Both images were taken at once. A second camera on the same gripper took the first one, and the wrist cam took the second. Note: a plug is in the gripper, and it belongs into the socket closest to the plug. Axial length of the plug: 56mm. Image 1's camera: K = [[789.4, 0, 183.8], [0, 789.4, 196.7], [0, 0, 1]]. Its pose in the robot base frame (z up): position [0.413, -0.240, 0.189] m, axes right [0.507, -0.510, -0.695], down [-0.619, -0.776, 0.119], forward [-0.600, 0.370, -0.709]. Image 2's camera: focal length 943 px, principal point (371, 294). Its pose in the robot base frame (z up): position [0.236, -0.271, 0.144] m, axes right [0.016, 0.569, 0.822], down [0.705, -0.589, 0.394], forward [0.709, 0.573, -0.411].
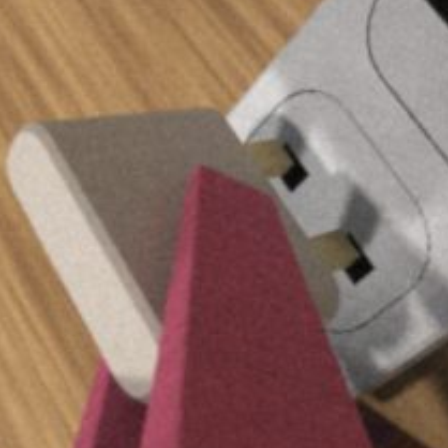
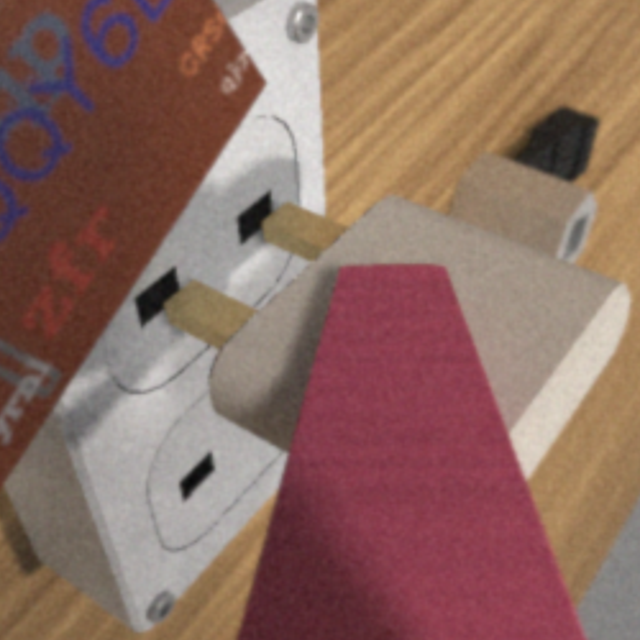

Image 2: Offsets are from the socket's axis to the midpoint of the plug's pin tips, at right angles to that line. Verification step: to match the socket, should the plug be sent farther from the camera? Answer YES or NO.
NO

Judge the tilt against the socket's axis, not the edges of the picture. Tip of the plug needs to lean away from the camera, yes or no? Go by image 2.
No

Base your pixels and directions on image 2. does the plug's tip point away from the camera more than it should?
yes

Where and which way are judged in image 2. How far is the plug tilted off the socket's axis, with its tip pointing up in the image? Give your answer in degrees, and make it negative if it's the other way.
-1.4

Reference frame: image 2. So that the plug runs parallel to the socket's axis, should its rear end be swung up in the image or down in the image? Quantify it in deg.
Down, 1.4°
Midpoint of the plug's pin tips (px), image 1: (311, 201)
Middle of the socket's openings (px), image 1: (319, 212)
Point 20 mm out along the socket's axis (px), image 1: (254, 227)
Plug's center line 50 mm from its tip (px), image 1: (108, 250)
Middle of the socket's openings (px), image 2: (209, 255)
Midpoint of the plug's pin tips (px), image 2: (228, 258)
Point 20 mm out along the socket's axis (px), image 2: (314, 308)
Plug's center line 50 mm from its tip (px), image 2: (518, 392)
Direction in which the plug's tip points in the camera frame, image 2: [-0.82, -0.37, 0.44]
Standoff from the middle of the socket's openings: 0.2 cm
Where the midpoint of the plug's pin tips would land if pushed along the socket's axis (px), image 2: (219, 253)
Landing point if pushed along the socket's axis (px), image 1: (317, 200)
